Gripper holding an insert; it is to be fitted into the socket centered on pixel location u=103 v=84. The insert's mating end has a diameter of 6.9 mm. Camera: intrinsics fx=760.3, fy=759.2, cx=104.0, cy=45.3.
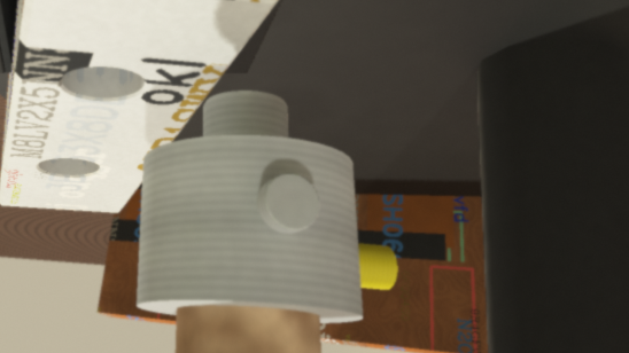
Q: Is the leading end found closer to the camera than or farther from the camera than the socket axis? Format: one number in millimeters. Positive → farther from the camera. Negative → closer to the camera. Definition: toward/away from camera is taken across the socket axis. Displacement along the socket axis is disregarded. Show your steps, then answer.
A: Leading end at (245, 104), socket at (103, 84)
Gap along the axis ≈ 3.6 mm
Pushed straight in, it lands at (242, 65)
Its miss has a component of 18.3 px closer to the camera
Scale that way ≈ 4.52 px/mm
Offset = 18.3 / 4.52 = 4.0 mm
Answer: -4.0

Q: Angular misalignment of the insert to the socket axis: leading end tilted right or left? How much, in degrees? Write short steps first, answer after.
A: Leading end at (245, 104)
10 mm back along its center line: (246, 224)
If it were straight, that would be at (252, 223)
The difference has a component of 5.6 px left
At about 12.89 px/mm, that's 5.6 / 12.89 = 0.4 mm
Its tail end leans asin(0.4 / 10) = 2° that way, so its leading end points right
Answer: right, 2 degrees
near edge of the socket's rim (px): (99, 67)
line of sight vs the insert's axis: 71 degrees
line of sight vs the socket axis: 67 degrees
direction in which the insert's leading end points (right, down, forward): [0.06, -0.91, 0.40]
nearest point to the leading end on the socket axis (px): (101, 121)
